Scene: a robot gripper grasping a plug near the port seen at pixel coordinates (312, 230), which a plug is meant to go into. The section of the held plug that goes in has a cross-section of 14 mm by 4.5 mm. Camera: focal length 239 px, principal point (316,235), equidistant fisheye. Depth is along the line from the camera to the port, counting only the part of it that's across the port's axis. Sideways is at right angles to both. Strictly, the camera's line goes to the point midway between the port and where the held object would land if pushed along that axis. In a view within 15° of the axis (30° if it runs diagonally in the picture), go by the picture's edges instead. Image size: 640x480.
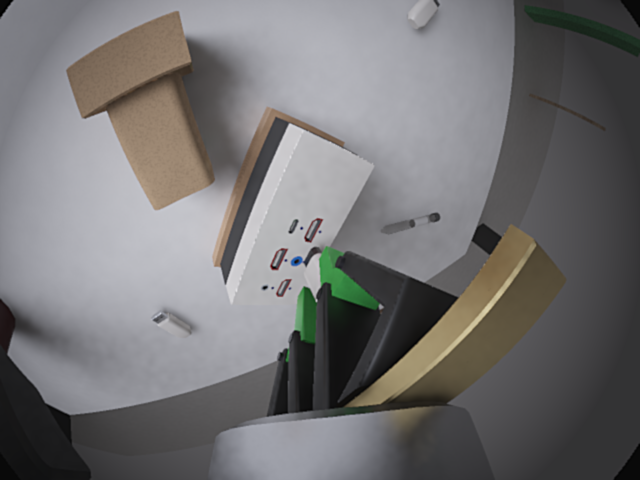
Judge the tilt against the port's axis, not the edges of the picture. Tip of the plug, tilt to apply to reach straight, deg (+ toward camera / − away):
5°

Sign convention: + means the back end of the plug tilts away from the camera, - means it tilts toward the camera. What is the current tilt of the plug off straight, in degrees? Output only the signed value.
-5

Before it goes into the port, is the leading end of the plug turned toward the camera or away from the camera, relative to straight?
away

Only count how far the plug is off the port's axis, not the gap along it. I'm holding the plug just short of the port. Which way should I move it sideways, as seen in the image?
Right.

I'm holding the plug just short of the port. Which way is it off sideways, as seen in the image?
Left.

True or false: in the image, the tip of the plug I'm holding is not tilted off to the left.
True

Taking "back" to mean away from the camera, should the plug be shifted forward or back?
forward

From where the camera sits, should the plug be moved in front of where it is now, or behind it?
in front
